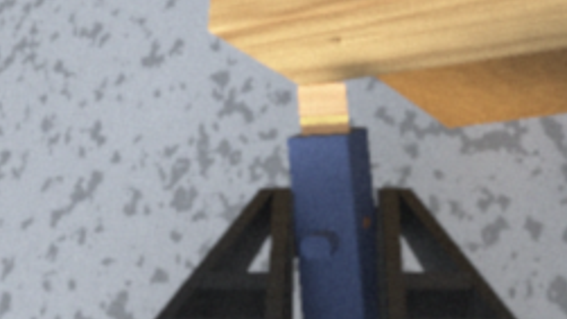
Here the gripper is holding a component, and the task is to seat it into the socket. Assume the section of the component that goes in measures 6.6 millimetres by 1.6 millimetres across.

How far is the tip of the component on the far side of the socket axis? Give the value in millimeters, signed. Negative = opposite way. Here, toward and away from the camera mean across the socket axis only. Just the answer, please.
8.8
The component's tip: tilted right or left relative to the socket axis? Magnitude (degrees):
Left, 5 degrees
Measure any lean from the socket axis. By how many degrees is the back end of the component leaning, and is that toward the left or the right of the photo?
5°, toward the right.
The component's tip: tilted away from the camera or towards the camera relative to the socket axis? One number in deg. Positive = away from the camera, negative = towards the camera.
-21
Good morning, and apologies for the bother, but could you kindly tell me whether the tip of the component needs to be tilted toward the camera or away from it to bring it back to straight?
Away
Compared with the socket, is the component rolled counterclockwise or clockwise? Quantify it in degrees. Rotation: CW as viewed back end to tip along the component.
Clockwise, 3 degrees
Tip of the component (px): (323, 83)
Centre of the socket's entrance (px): (356, 37)
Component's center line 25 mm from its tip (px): (342, 295)
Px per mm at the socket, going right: 8.2
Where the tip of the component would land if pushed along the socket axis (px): (323, 61)
